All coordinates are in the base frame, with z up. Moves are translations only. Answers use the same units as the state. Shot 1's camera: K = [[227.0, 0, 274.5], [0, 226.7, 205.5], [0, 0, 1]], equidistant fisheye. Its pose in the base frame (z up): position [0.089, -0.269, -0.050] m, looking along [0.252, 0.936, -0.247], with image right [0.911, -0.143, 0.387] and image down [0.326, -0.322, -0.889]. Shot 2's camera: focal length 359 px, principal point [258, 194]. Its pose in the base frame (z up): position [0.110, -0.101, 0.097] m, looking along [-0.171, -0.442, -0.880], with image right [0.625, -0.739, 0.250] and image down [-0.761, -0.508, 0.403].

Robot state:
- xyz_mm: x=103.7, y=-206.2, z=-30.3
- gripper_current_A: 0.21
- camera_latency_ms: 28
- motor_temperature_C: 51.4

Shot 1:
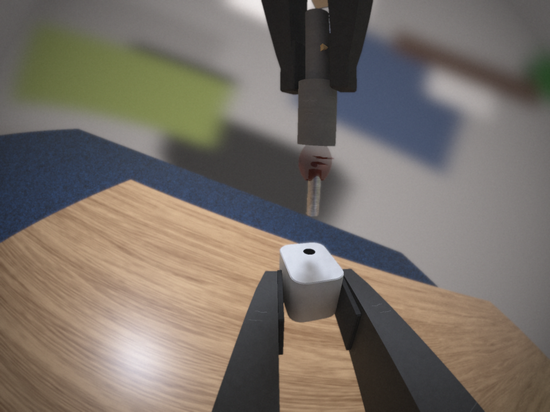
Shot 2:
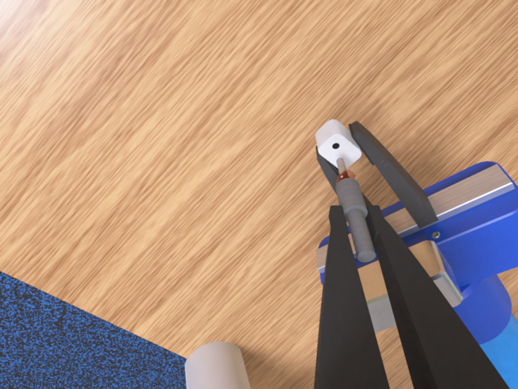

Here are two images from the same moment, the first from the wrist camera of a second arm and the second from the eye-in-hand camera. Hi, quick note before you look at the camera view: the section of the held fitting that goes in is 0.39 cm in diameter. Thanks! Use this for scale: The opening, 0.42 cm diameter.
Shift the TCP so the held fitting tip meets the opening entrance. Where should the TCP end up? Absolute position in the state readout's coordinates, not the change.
x=108.8, y=-206.2, z=-42.8
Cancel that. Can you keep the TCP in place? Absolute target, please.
x=103.7, y=-206.2, z=-30.3
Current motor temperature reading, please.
51.4 C
